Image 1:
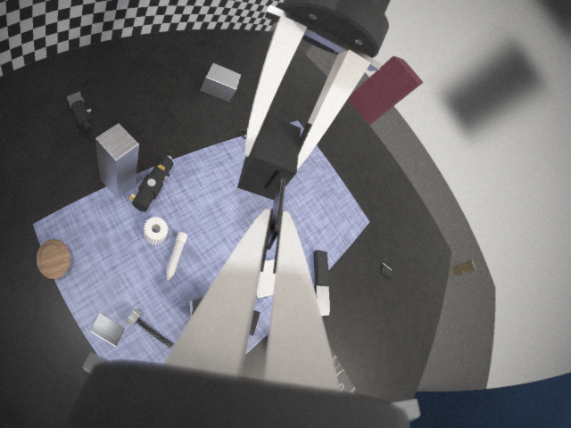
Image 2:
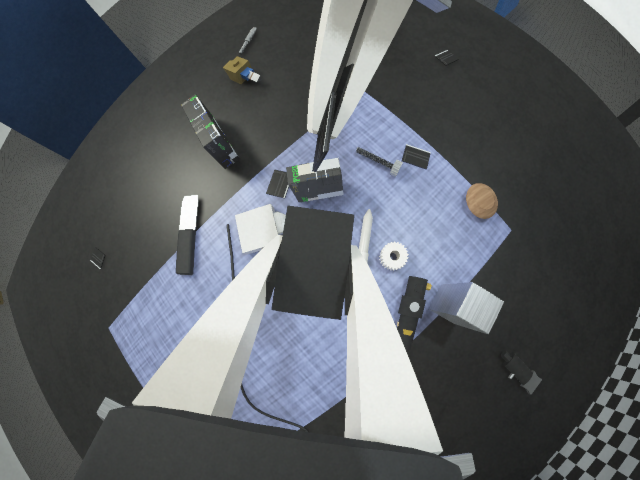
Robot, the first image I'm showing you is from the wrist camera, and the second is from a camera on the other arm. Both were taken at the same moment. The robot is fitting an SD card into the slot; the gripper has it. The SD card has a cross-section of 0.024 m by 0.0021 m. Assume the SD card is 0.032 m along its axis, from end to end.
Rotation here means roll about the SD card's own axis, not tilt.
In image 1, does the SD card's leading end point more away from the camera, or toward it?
away

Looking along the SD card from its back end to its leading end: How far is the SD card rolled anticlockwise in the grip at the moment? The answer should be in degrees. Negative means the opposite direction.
-8.5

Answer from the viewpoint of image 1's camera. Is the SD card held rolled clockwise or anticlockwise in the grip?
clockwise

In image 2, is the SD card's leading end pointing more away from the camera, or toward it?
toward

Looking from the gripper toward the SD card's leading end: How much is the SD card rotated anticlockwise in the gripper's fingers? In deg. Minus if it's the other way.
-8.5
